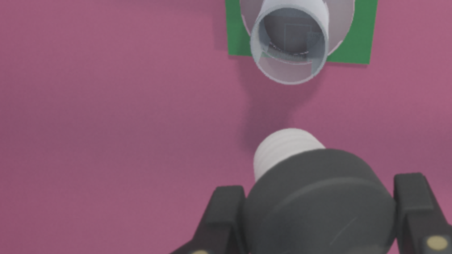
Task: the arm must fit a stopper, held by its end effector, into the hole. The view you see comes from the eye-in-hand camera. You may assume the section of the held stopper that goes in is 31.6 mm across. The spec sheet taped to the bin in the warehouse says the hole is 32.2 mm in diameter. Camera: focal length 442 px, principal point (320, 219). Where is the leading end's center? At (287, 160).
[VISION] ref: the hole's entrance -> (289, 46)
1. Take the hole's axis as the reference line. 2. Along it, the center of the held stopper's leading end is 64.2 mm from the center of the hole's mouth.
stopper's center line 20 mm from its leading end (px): (303, 191)
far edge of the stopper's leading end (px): (283, 188)
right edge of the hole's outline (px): (324, 53)
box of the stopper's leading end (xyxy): [253, 128, 320, 188]
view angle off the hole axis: 17°
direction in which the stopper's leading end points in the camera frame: [-0.31, -0.62, 0.72]
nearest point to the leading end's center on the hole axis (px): (277, 105)

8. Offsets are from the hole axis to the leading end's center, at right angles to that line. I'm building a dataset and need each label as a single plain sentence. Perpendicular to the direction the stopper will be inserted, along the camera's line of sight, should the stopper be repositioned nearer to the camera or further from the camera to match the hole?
It should be repositioned nearer to the camera.

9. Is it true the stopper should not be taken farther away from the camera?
Yes

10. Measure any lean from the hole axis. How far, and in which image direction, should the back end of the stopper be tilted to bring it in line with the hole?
18° to the left

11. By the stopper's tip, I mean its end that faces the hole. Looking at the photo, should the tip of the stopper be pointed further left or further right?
It should be pointed further right.
